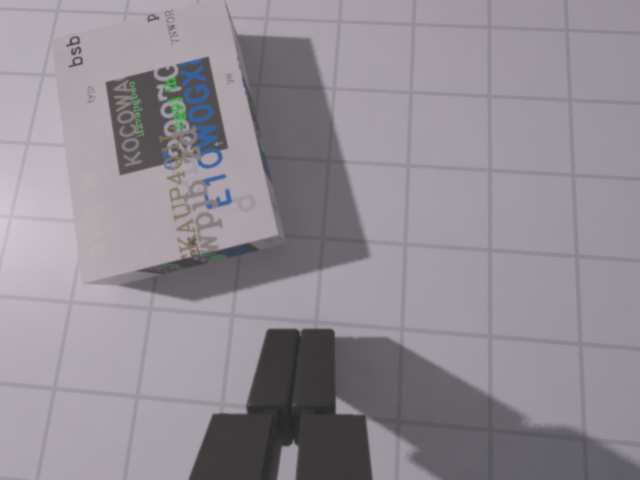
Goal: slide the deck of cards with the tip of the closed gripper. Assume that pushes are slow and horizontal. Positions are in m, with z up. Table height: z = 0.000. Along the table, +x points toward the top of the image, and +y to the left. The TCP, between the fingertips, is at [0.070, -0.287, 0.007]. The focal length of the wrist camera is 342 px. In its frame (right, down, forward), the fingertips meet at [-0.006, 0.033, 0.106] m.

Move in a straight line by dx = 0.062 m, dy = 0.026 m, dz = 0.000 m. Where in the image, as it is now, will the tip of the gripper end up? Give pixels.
[226, 157]

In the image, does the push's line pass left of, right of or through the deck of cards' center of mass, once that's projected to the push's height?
Right of it

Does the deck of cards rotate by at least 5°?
Yes.

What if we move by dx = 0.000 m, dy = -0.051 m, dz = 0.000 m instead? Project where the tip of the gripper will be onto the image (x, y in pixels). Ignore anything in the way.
[468, 347]

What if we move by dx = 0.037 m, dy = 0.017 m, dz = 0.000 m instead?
[250, 229]

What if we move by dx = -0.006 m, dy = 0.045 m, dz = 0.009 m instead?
[140, 373]
